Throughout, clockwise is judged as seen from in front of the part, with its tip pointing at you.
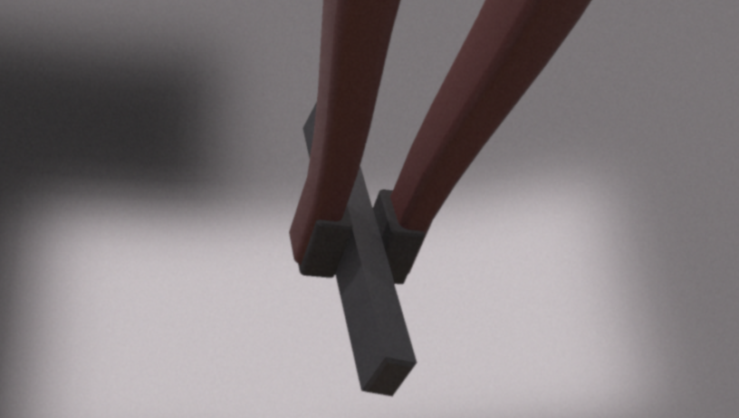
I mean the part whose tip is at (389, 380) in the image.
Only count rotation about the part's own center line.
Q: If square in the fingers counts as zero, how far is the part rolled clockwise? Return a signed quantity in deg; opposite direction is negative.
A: 10
